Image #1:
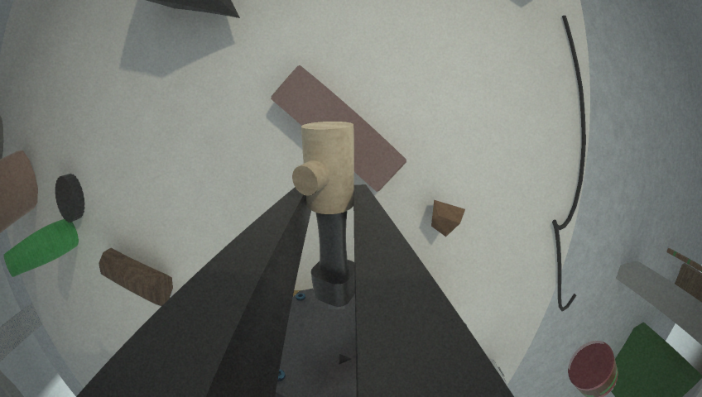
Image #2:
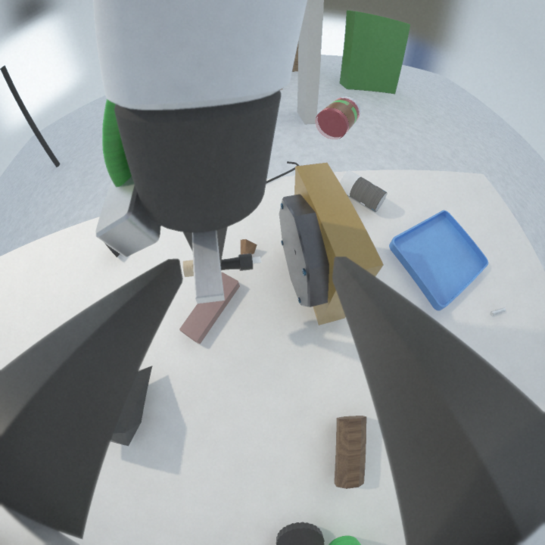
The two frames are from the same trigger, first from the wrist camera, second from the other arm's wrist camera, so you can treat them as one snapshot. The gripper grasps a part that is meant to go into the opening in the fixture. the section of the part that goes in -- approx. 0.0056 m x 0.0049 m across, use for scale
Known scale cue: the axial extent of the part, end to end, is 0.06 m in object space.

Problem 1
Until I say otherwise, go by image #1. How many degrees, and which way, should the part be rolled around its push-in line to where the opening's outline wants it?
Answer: 26.8° counterclockwise.
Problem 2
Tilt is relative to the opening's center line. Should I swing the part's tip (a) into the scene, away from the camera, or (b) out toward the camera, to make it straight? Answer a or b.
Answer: b
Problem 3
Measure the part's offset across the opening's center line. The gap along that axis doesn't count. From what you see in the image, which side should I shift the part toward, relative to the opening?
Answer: The right
